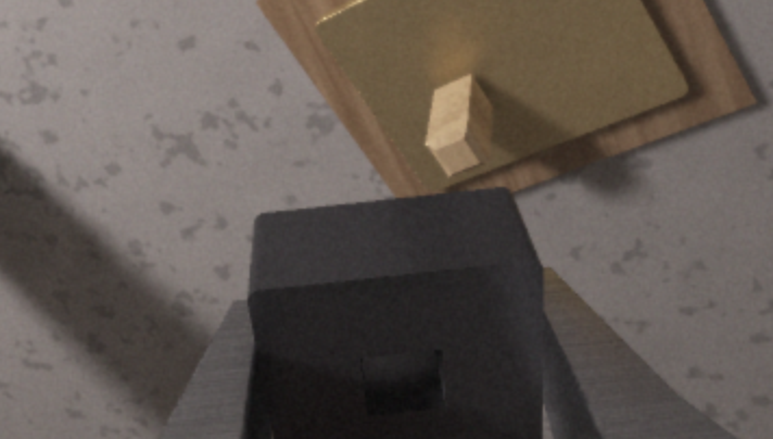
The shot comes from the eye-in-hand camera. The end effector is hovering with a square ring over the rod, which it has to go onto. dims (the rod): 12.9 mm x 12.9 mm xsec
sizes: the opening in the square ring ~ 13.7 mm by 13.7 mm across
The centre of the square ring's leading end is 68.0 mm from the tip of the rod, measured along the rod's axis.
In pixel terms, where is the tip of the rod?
[457, 156]
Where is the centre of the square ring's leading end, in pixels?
[391, 298]
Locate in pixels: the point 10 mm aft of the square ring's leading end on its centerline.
[397, 339]
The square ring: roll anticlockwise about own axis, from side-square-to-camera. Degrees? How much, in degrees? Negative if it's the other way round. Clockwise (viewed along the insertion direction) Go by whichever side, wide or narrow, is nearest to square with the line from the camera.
-2.4
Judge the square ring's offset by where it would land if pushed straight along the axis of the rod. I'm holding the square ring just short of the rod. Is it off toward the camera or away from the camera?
It's off toward the camera.
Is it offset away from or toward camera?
Toward
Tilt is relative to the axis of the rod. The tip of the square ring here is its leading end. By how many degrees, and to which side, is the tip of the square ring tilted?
13.8° to the left
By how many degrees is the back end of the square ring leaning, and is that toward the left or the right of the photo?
13.8°, toward the right.
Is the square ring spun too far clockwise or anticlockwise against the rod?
clockwise
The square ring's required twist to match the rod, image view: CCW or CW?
CCW
